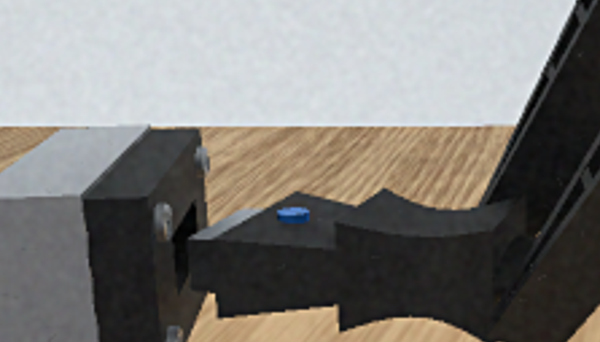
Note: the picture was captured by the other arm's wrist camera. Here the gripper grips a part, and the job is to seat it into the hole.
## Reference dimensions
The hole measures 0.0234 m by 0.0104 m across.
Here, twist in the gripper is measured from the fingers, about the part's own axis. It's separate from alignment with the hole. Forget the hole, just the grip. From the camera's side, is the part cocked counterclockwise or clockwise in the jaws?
clockwise
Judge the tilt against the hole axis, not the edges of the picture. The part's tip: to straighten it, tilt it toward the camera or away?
Toward, by 18°.
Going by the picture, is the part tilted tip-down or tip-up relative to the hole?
tip-up
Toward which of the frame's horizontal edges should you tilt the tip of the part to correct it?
Toward the bottom edge
